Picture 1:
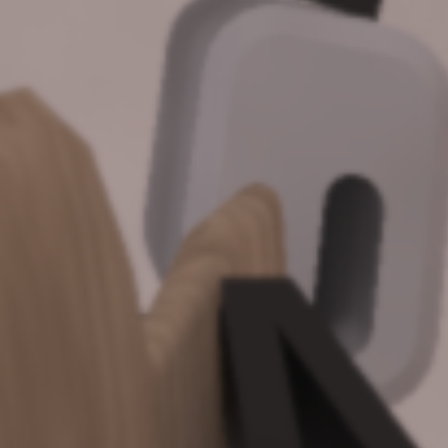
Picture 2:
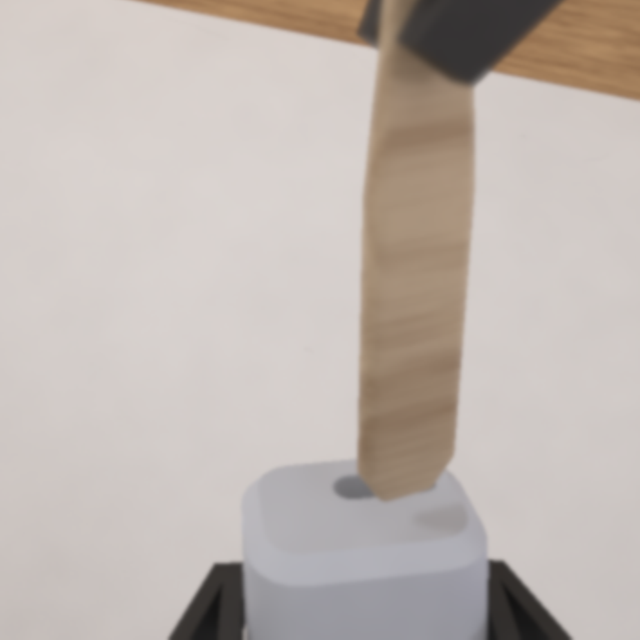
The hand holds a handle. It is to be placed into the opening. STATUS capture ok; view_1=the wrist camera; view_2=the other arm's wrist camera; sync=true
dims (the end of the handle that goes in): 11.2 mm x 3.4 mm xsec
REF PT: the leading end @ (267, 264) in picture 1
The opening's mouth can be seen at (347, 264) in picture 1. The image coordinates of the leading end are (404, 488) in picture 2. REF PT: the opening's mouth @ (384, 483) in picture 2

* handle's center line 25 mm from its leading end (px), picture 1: (235, 308)
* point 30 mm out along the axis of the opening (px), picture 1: (431, 350)
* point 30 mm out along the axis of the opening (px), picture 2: (382, 237)
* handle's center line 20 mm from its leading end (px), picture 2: (412, 335)
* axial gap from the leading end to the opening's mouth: 3.7 mm
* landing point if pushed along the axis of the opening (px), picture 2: (404, 519)
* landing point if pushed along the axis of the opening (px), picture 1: (260, 256)

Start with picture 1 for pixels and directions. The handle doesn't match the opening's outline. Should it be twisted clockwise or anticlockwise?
clockwise

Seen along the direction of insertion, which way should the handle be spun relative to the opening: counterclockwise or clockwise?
It should be spun clockwise.

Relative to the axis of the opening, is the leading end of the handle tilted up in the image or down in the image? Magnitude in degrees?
3° down

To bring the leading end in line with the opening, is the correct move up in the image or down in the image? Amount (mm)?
0.5 mm down

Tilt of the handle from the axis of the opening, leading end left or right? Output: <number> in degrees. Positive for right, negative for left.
12

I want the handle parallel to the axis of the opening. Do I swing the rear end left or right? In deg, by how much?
12° right
